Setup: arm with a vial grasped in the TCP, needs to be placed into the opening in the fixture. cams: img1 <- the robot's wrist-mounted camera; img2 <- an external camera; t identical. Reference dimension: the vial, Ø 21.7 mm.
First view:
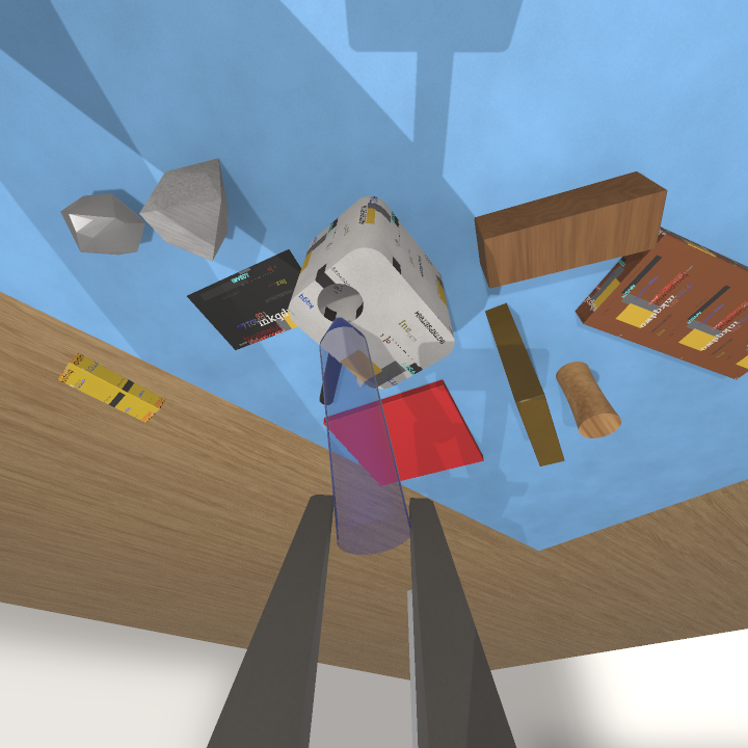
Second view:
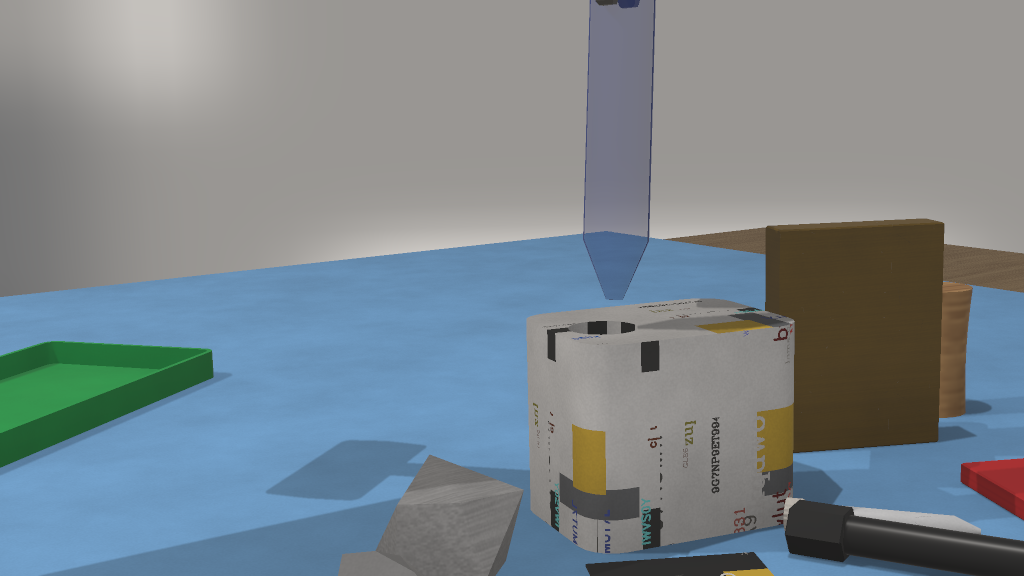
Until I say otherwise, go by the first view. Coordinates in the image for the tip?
x=339, y=321
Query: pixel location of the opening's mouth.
x=340, y=304
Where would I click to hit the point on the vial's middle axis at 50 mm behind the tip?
x=351, y=394
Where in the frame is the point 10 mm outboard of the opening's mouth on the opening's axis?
x=338, y=315
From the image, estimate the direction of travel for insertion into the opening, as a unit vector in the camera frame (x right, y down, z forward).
[0.03, -0.68, 0.73]
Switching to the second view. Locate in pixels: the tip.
x=614, y=299
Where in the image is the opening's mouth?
x=603, y=327
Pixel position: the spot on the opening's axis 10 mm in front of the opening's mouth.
x=602, y=297
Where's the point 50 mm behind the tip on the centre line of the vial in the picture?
x=618, y=148
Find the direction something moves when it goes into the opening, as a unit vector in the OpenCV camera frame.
[0.02, 0.99, 0.17]
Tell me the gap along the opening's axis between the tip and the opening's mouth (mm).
9.5 mm
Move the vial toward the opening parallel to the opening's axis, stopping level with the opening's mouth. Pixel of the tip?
x=614, y=328
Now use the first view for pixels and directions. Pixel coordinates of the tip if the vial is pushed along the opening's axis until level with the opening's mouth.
x=341, y=310
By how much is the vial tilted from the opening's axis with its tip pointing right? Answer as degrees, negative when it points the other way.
-11
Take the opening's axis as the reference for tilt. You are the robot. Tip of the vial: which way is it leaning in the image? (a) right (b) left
b
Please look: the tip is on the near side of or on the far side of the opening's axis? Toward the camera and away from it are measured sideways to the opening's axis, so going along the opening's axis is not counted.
far side
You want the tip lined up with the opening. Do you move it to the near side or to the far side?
near side
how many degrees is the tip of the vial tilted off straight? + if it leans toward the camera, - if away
-2°
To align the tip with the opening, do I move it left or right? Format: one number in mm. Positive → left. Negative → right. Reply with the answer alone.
0.8
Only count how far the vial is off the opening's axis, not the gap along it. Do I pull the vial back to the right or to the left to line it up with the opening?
left
